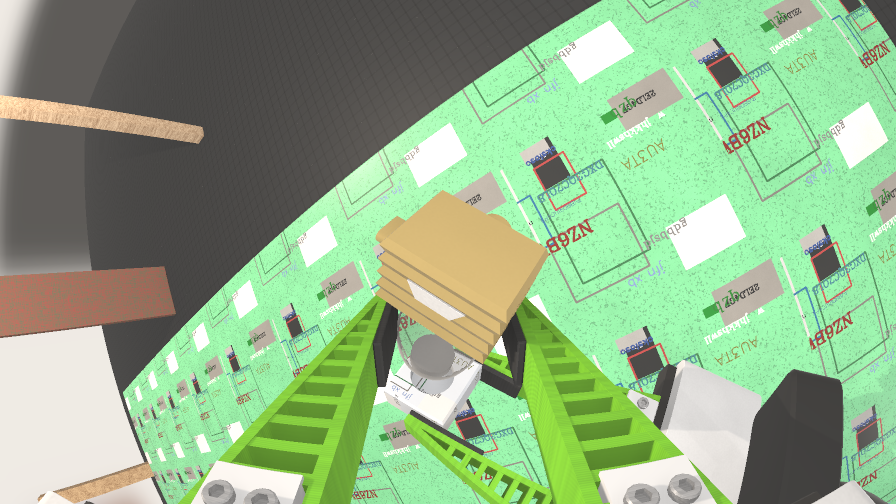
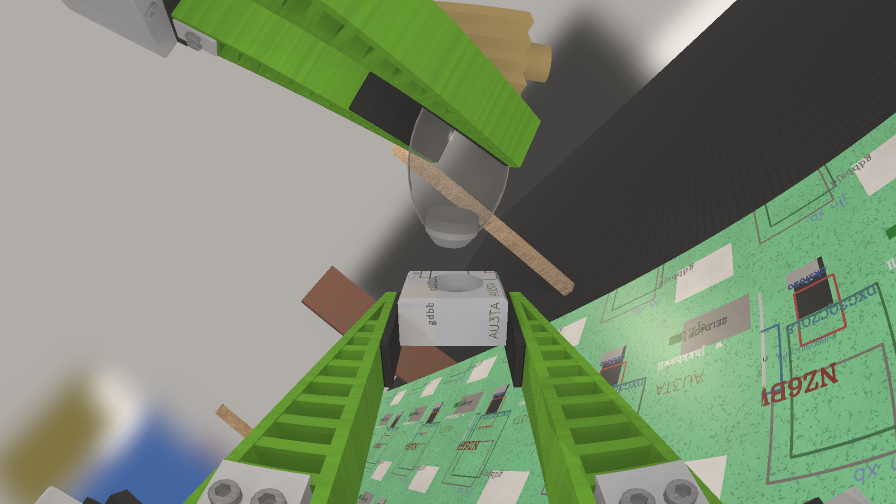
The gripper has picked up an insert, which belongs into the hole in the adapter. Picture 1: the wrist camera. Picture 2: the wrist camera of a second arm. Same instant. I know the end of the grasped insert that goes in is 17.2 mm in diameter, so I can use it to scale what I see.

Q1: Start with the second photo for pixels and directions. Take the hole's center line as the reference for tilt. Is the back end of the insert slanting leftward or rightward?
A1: It slants rightward.
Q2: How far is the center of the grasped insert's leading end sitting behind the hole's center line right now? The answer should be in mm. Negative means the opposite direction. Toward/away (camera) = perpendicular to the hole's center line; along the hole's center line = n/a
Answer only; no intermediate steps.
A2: -0.6
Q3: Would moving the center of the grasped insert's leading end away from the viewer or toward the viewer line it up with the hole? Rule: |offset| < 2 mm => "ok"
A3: ok
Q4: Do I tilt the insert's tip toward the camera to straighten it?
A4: Yes.
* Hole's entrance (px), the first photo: (432, 374)
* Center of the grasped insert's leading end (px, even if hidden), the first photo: (429, 363)
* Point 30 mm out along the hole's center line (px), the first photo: (429, 340)
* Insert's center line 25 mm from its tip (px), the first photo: (440, 333)
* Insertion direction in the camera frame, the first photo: [0.00, 0.69, 0.72]
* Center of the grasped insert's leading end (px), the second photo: (450, 241)
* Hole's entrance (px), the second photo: (455, 282)
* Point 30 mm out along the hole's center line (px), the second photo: (455, 194)
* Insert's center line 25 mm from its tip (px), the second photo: (458, 167)
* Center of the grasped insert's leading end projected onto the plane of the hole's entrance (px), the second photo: (450, 282)
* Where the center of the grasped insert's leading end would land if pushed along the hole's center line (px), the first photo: (431, 378)
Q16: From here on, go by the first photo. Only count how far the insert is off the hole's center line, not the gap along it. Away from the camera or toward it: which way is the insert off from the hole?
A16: toward
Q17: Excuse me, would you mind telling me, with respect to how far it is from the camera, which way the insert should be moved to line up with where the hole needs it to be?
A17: Farther from the camera
